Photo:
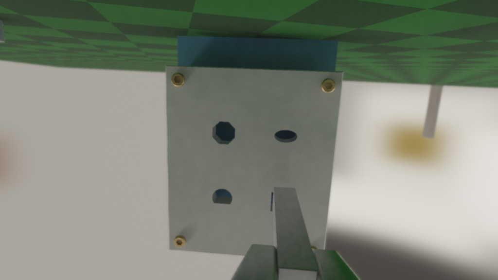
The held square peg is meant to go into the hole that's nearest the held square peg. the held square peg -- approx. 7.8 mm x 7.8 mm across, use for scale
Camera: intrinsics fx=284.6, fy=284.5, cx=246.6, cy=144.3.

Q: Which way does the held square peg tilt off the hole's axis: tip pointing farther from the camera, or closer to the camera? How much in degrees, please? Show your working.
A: If it were straight, the held square peg would be seen about 22° from end-on
It's seen about 20° from end-on
Its back end leans 22 - 20 = 2° closer to the camera, so its tip points farther from the camera
=> Farther, 2°

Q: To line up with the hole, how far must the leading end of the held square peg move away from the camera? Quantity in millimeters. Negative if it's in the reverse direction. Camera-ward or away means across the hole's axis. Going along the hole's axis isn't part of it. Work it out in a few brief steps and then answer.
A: Tip at (283, 197), hole at (281, 202)
Gap along the axis ≈ 12.8 mm
Pushed straight in, it lands at (282, 185)
Its miss has a component of 16.9 px closer to the camera
Scale that way ≈ 2.24 px/mm
Offset = 16.9 / 2.24 = 7.5 mm
=> 7.5

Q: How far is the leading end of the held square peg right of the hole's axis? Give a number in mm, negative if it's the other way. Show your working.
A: Tip at (283, 197), hole at (281, 202)
Gap along the axis ≈ 12.8 mm
Pushed straight in, it lands at (282, 185)
Its miss has a component of 2.7 px right
Scale that way ≈ 2.38 px/mm
Offset = 2.7 / 2.38 = 1.1 mm
=> 1.1
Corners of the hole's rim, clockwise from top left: (271, 192), (292, 193), (290, 212), (270, 211)
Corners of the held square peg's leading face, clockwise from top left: (273, 186), (294, 187), (293, 207), (272, 206)
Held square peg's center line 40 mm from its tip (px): (292, 256)
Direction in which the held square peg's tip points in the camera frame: [0.07, -0.17, 0.98]
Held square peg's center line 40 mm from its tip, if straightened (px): (290, 261)
